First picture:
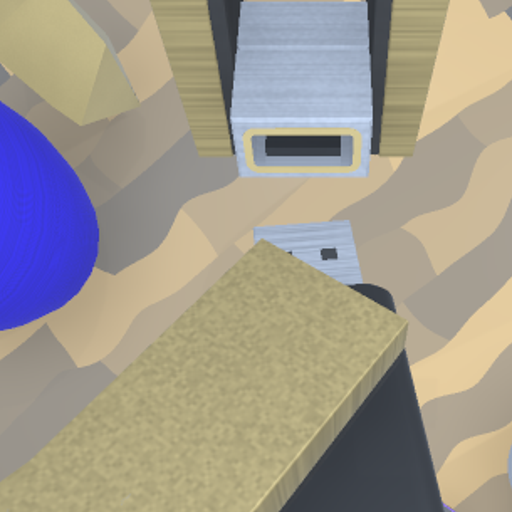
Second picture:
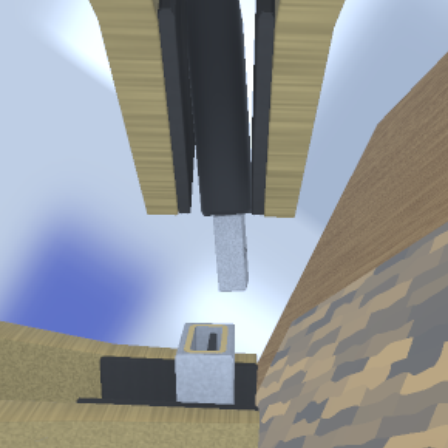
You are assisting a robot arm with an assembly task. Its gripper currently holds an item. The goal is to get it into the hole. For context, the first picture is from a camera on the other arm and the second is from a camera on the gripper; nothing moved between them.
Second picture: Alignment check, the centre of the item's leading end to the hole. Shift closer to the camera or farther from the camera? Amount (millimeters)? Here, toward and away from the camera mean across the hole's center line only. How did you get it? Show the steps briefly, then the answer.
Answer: The second picture: leading end at (234, 286), hole at (207, 338)
The first picture: leading end at (301, 235), hole at (302, 151)
Let g be the gap along the axis, d the offset away from the second picture's camera, and s the offset to the right in the second picture
s ≈ 4.8 mm
In the second picture it looks 8.8 mm out along the axis: 0.94 g + 0.34 d - 0.01 s = 8.8
In the first picture it looks 0.1 mm across the axis (right is positive): 1.0 d + 0.09 s = 0.1
Solving: g = 9.5 mm, d = -0.3 mm
Final answer: Farther, 0.3 mm
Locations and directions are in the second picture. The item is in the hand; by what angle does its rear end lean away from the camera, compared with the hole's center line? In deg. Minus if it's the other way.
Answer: 8
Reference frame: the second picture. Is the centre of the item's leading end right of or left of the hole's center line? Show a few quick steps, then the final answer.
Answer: Leading end at (234, 286), hole at (207, 338)
Gap along the axis ≈ 9.5 mm
Pushed straight in, it lands at (234, 338)
Its miss has a component of 27.1 px right
Scale that way ≈ 5.62 px/mm
Offset = 27.1 / 5.62 = 4.8 mm
Final answer: Right
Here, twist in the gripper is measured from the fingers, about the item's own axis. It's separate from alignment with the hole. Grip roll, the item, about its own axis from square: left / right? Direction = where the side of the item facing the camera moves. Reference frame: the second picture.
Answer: Left
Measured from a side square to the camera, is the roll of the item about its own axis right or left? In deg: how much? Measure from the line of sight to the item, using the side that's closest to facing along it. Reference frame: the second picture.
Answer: Left, 4 degrees
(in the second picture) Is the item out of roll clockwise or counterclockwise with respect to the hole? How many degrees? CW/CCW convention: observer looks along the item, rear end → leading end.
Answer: Clockwise, 2 degrees
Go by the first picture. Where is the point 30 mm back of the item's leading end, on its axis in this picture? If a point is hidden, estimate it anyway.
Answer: (334, 445)
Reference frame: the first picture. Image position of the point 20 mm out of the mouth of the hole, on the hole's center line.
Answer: (300, 279)
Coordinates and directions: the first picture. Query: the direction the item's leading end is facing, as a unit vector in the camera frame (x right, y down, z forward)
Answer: [-0.13, -0.83, 0.54]
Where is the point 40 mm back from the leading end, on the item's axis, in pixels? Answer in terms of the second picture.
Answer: (215, 18)
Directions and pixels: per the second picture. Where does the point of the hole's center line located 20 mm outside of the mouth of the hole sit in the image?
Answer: (205, 222)
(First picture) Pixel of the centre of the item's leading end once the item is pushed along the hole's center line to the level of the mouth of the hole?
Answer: (302, 179)
